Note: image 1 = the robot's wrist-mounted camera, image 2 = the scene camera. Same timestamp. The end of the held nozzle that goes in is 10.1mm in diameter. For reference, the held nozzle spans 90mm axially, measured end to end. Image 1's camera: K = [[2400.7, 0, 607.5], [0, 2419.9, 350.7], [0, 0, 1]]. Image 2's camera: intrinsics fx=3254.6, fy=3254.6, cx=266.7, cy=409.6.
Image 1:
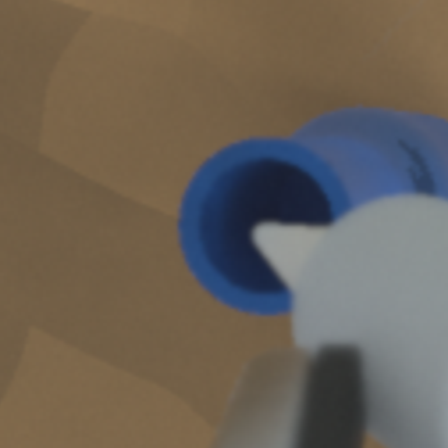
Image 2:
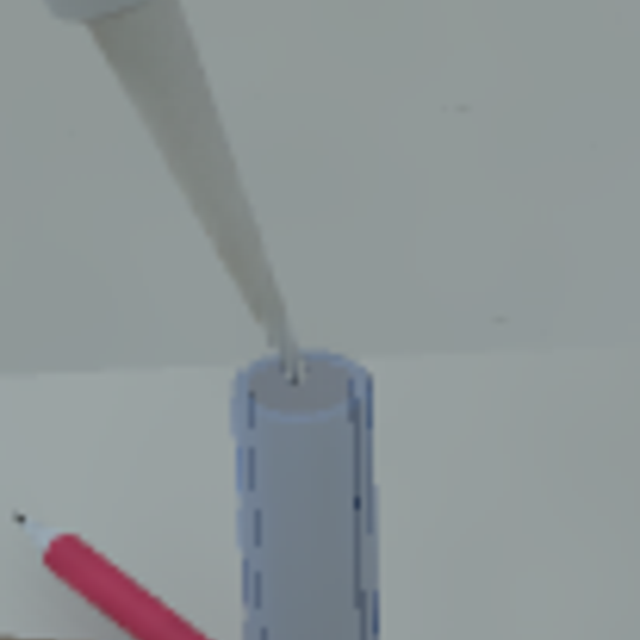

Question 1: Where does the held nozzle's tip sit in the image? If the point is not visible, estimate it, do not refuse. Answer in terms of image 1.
(265, 235)
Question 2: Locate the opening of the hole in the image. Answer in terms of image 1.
(266, 226)
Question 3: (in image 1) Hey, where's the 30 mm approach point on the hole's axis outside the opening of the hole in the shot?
(207, 241)
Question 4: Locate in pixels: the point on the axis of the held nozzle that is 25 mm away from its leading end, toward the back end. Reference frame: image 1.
(326, 269)
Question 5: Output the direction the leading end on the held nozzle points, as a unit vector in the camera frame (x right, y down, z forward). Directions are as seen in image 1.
[-0.32, -0.14, 0.94]
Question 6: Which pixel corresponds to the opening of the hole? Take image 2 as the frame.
(301, 385)
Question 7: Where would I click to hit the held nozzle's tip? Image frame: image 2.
(299, 378)
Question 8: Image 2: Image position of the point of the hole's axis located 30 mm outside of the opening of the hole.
(290, 133)
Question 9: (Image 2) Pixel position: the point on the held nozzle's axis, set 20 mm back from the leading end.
(231, 227)
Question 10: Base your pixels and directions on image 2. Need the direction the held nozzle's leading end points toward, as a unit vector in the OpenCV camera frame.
[0.36, 0.78, 0.51]
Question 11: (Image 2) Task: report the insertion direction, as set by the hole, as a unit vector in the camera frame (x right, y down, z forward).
[0.04, 0.86, 0.52]
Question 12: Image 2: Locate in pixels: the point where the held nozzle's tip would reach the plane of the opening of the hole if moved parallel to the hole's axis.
(299, 382)
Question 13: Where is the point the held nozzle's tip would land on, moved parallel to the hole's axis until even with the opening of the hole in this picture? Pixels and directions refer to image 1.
(266, 235)
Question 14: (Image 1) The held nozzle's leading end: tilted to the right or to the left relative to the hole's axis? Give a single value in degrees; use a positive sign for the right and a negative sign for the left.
-19
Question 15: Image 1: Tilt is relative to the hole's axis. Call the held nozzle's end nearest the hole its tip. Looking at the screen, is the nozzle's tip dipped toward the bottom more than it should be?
No
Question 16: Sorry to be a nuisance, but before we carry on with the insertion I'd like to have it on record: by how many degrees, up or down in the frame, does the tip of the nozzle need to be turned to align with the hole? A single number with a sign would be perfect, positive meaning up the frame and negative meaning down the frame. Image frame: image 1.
-4°
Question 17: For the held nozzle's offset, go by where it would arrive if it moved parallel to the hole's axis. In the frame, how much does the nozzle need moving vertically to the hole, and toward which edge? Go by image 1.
1 mm, toward the top edge
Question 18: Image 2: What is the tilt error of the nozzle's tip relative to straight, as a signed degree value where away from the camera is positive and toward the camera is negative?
+2°
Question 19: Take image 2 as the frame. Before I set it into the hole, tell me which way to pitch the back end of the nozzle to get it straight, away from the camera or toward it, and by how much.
Away from the camera by 2°
